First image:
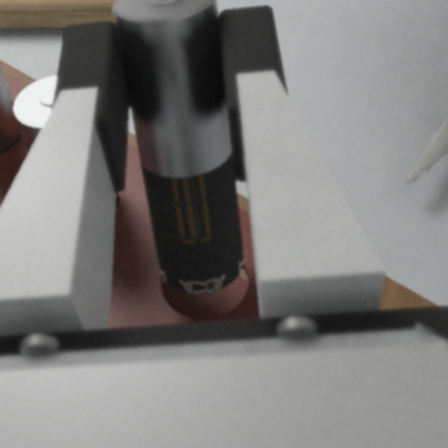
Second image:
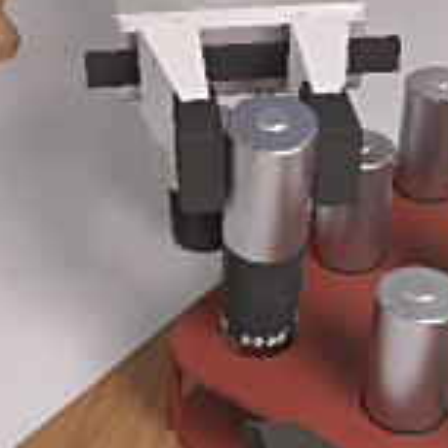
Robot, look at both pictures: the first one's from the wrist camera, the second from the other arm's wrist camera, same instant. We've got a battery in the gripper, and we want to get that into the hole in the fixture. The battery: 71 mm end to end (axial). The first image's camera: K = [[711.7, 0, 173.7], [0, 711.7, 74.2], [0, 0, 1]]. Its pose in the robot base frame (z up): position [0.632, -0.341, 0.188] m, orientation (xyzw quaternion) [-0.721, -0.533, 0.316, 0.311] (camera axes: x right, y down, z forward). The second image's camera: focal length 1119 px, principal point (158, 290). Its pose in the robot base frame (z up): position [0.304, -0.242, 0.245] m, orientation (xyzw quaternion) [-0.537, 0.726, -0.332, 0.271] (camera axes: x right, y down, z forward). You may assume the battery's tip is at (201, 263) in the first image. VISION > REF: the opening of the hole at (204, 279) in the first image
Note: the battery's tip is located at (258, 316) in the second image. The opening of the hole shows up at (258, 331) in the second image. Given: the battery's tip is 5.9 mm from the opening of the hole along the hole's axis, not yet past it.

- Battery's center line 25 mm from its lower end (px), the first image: (190, 180)
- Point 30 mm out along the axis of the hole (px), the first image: (191, 198)
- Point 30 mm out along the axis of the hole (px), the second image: (260, 245)
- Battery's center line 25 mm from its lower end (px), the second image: (263, 255)
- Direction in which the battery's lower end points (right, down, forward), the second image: [0.02, 0.65, 0.76]
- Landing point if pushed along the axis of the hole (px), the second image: (258, 332)
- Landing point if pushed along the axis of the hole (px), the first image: (204, 278)
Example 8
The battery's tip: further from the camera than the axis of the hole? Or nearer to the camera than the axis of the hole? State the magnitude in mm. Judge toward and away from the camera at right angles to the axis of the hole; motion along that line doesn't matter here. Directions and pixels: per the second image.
0.5 mm nearer
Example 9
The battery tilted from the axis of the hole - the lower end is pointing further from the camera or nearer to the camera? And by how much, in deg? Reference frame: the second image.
9.9° further
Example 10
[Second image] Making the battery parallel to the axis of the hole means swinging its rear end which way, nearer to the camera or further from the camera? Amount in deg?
9.9° further
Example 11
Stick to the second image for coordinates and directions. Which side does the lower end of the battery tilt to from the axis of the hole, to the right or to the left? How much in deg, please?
1.5° left
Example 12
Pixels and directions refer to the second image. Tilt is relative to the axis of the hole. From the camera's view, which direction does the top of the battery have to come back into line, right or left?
Left
